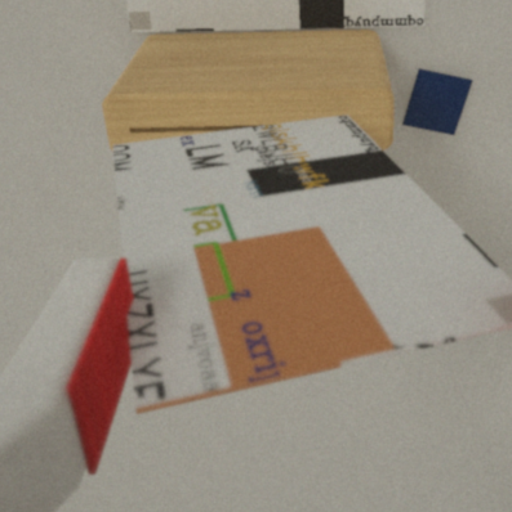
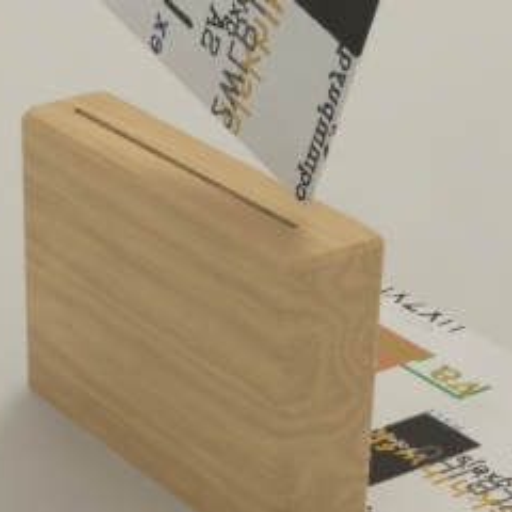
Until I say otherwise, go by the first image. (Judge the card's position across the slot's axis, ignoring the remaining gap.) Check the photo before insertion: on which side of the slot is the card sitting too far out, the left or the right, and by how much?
The left, 1 mm

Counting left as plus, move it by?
-1 mm

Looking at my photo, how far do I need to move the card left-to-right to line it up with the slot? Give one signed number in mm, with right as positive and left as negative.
+1 mm

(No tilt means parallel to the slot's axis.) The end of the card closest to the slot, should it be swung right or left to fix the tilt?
It should be swung right.

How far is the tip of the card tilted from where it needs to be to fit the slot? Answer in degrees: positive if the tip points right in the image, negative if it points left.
-15°

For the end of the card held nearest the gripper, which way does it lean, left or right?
right

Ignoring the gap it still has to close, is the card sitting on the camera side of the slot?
Yes

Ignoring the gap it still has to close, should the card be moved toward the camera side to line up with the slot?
No

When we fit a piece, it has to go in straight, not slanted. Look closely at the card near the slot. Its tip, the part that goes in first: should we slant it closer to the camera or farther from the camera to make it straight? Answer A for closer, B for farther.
A

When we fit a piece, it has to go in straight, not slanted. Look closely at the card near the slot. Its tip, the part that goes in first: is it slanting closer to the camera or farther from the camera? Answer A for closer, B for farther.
B

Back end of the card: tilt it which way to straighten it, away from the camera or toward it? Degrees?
Away from the camera, 9°
